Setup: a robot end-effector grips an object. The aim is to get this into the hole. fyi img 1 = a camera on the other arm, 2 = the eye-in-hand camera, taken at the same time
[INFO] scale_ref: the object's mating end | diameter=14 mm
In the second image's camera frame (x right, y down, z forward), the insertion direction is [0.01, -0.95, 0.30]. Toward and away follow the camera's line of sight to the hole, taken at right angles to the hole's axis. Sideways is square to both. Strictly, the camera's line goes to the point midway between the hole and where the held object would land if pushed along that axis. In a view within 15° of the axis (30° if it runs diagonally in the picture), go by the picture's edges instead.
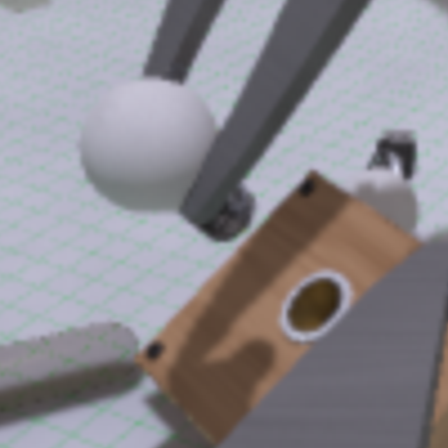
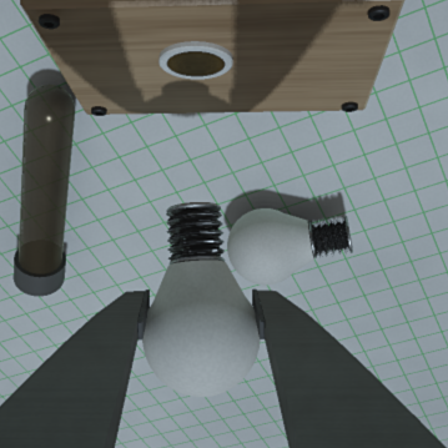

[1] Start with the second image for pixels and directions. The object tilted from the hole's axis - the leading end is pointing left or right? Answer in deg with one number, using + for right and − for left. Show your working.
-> Leading end at (193, 207)
30 mm back along its center line: (201, 332)
If it were straight, that would be at (191, 332)
The difference has a component of 9.5 px right
At about 4.27 px/mm, that's 9.5 / 4.27 = 2.2 mm
Its tail end leans asin(2.2 / 30) = 4° that way, so its leading end points left
So: -4
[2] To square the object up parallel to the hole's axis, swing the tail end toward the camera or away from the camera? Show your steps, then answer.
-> If it were straight, the object would be seen about 76° from end-on
It's seen about 78° from end-on
Its tail end leans 78 - 76 = 2° away from the camera, so its leading end points toward the camera
So: Toward
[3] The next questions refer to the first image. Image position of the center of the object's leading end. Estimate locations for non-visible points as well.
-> (231, 216)
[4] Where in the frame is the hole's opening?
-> (314, 305)
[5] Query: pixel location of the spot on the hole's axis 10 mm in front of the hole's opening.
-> (294, 284)
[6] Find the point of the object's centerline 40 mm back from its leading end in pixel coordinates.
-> (123, 121)
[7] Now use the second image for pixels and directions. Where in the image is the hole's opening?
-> (195, 64)
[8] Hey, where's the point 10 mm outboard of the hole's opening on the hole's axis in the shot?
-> (195, 99)
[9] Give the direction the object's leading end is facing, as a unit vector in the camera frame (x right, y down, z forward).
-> [-0.06, -0.97, 0.25]
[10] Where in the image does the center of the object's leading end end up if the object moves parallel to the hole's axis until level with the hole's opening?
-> (195, 63)
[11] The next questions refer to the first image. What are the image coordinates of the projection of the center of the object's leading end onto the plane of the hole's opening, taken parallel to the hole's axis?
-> (317, 302)
